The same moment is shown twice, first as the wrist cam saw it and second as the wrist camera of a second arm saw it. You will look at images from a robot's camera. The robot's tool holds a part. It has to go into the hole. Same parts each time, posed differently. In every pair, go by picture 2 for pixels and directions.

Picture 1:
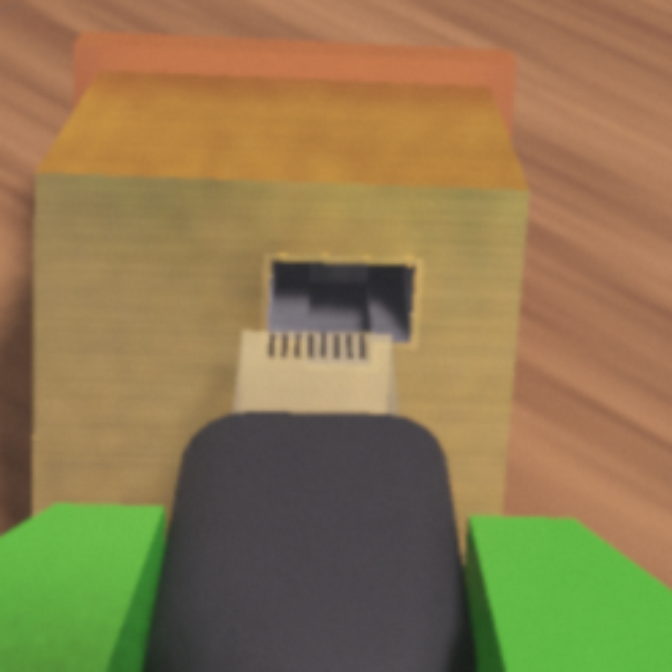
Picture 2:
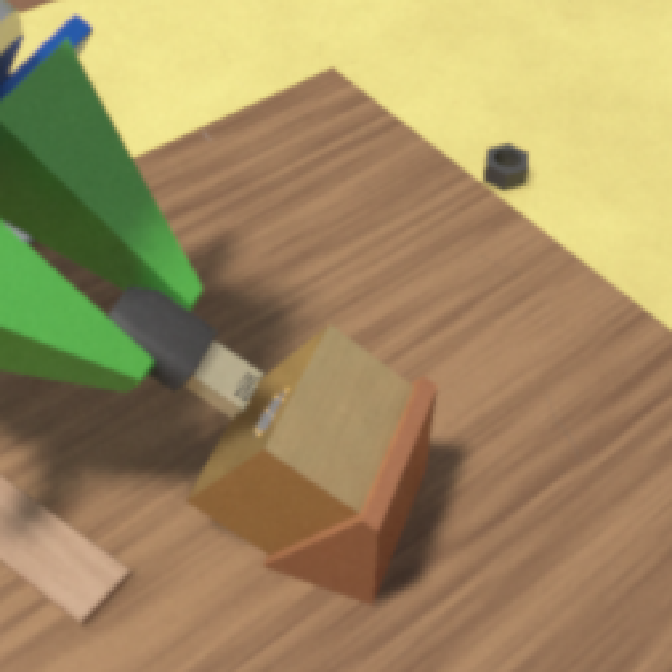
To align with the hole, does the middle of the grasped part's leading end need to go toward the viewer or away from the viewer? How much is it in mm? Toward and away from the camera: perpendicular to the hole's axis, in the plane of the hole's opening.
Toward, 3.2 mm
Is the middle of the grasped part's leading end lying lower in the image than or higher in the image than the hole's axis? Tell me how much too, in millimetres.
Higher, 0.3 mm
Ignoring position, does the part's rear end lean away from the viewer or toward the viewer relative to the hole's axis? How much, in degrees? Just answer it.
Away, 0.5°

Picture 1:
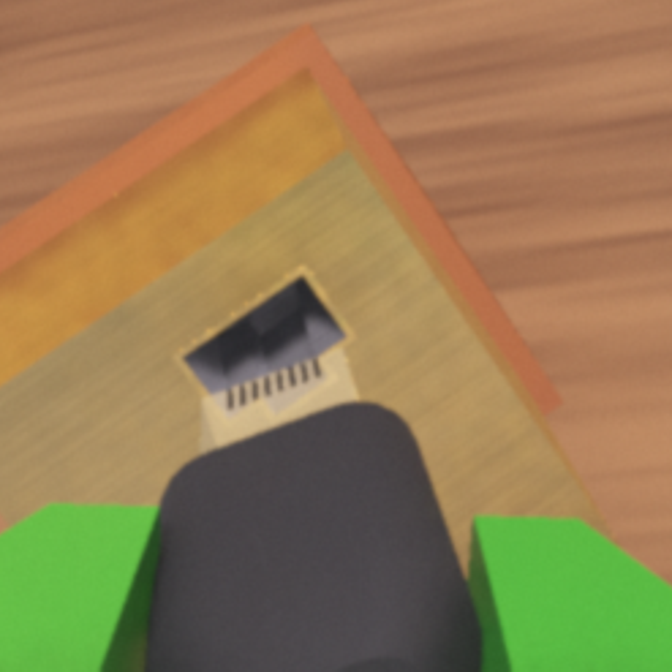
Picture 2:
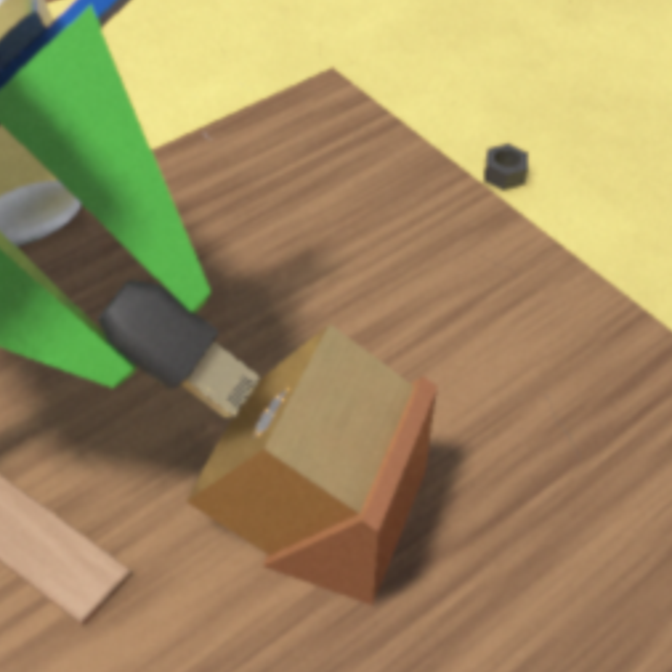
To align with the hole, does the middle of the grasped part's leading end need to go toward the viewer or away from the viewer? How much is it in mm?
Toward, 1.7 mm
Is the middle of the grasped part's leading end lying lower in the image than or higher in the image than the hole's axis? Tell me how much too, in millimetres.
Lower, 0.8 mm
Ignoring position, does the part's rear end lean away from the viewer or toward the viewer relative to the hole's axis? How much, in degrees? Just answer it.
Toward, 4.5°
